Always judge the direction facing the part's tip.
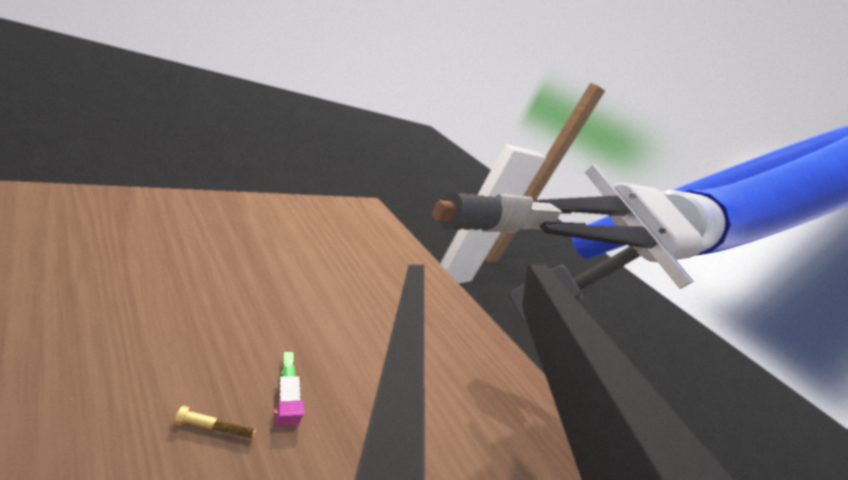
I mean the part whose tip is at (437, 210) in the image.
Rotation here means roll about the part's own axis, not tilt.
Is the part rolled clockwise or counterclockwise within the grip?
Counterclockwise
